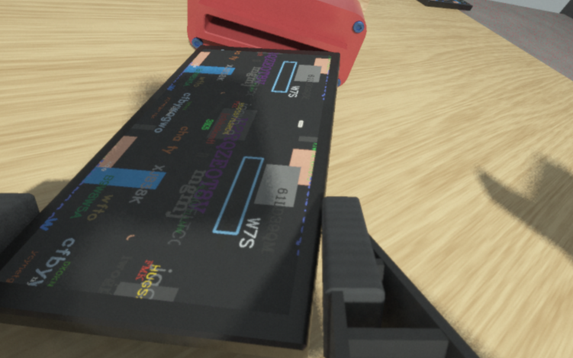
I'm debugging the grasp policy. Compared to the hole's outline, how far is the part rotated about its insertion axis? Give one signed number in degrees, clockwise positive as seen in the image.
-17°
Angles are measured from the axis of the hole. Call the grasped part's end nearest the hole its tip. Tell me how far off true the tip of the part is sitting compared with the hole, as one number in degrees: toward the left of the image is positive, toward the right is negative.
-6°
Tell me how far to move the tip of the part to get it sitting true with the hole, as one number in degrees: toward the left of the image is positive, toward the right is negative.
6°
